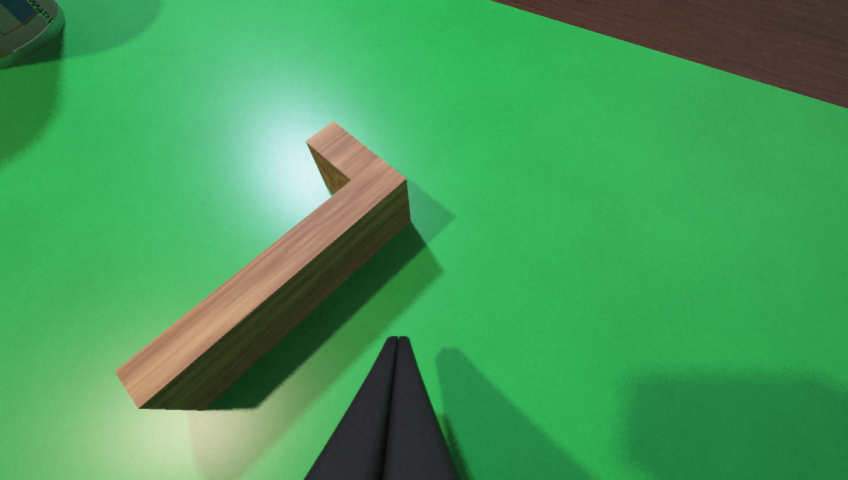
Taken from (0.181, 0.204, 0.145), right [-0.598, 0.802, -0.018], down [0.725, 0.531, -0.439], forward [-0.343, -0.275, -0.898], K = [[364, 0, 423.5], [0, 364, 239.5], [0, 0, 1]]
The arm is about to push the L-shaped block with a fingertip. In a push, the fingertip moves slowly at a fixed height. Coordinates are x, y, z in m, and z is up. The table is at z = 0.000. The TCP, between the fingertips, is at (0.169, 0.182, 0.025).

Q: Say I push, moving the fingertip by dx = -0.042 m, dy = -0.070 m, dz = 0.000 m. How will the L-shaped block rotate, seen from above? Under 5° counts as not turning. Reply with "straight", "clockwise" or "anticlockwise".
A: anticlockwise
